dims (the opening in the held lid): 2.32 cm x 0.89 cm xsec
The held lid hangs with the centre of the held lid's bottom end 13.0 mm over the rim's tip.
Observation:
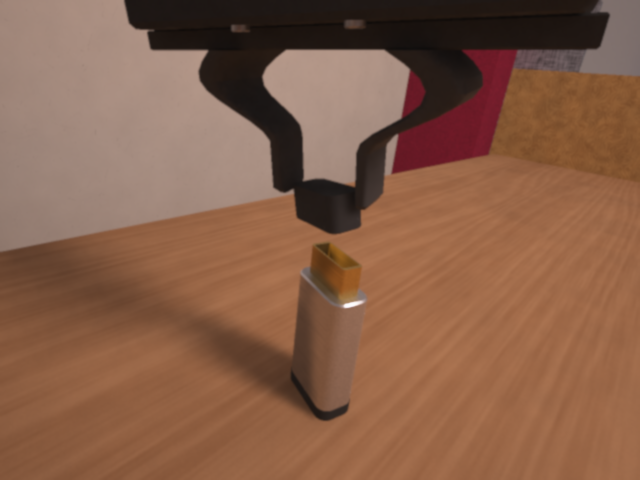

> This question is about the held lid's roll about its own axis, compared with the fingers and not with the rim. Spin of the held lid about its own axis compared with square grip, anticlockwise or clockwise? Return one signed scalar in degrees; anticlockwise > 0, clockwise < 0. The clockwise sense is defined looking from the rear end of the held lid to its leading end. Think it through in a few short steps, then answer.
Across its leading end, its midline runs from (311, 225) to (342, 217)
Square in the fingers, that would run from (317, 227) to (336, 216)
So it's rolled about 28° clockwise
Final answer: -28
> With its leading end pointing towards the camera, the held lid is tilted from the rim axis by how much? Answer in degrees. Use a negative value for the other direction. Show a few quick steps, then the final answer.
If it were straight, the held lid would be seen about 70° from end-on
It's seen about 72° from end-on
Its rear end leans 72 - 70 = 2° further from the camera, so its leading end points nearer to the camera
Final answer: 2
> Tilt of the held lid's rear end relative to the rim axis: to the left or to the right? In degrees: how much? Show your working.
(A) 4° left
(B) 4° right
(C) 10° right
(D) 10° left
Leading end at (327, 221)
10 mm back along its center line: (325, 193)
If it were straight, that would be at (330, 193)
The difference has a component of 5.3 px to the left
At about 2.96 px/mm, that's 5.3 / 2.96 = 1.8 mm
Its rear end leans asin(1.8 / 10) = 10° that way, so its leading end points to the right
Final answer: D
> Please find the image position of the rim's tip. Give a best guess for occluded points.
(336, 254)
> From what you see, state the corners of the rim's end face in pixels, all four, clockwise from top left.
(311, 243), (329, 241), (363, 266), (344, 270)
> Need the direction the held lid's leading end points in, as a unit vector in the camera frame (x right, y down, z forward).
[0.08, 0.93, 0.36]
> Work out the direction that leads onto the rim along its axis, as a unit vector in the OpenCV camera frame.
[-0.10, 0.91, 0.40]
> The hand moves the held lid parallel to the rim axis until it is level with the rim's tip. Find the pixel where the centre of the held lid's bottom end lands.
(323, 254)
